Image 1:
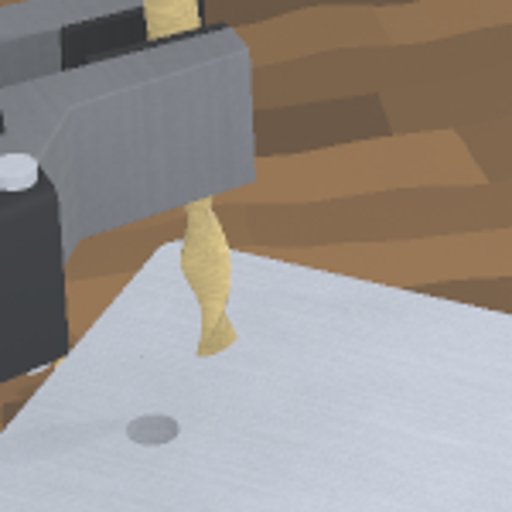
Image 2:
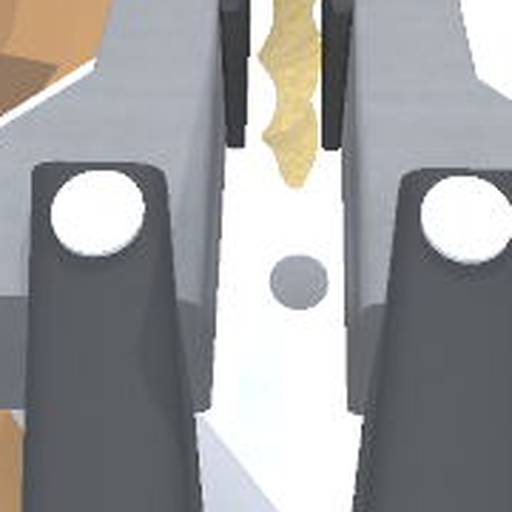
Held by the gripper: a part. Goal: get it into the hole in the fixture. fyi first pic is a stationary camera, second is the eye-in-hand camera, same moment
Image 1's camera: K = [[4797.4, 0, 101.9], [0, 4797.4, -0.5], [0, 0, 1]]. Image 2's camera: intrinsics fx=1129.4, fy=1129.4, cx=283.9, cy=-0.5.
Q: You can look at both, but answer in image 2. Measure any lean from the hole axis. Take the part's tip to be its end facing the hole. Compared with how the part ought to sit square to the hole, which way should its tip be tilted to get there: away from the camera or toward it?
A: Toward it
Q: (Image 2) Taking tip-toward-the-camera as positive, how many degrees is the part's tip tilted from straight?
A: -4 degrees
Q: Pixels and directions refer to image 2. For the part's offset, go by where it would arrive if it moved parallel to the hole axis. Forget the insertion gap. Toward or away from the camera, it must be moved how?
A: Toward the camera
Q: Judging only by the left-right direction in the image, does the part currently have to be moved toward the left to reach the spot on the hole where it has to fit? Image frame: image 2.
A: No
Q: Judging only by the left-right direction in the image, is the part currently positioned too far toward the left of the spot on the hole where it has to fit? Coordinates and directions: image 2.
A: Yes
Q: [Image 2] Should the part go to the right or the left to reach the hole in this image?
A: The right
